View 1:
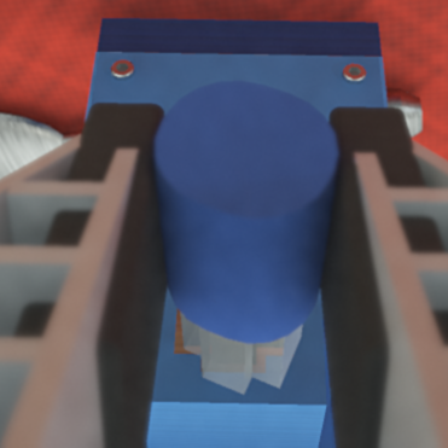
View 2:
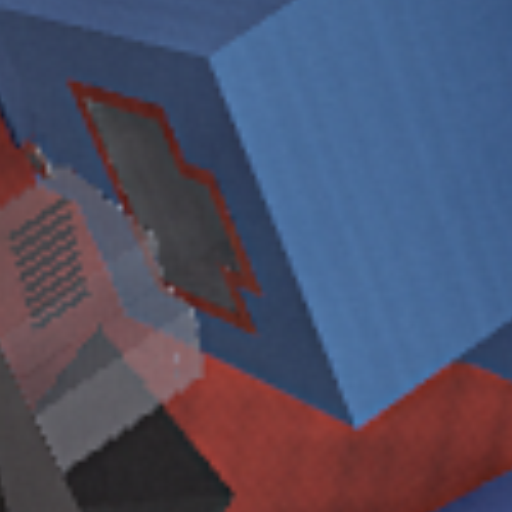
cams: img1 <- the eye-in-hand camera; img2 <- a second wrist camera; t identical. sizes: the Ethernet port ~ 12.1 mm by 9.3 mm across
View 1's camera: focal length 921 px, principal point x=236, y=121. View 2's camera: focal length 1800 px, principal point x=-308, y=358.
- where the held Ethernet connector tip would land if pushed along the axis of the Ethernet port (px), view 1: x=242, y=365
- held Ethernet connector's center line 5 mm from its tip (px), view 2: x=45, y=333

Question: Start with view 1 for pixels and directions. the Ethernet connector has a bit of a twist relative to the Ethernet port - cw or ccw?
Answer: cw

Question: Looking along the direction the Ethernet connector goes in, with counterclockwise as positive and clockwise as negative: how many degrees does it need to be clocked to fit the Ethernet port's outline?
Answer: 22°
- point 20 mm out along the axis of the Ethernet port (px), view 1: x=234, y=233

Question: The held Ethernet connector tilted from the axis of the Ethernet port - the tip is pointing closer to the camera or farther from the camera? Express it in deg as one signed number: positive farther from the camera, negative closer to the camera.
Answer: 0

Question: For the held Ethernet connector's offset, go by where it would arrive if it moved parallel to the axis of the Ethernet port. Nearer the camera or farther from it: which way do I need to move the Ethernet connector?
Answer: Farther from it.

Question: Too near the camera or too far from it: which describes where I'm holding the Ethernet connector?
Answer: Too near the camera.

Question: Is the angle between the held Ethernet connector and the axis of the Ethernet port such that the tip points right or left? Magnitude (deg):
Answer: 0 deg
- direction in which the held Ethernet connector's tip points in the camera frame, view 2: [0.83, -0.55, 0.12]
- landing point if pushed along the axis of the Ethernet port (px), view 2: x=220, y=213
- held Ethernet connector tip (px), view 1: x=242, y=344
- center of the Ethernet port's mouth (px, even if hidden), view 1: x=234, y=319
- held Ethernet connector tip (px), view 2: x=127, y=277
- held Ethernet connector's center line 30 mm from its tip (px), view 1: x=245, y=195
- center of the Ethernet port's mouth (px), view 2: x=161, y=205
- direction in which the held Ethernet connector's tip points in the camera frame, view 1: [0.00, 0.62, 0.78]

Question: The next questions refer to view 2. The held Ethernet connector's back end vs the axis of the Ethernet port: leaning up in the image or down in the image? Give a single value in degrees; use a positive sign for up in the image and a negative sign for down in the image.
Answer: 0
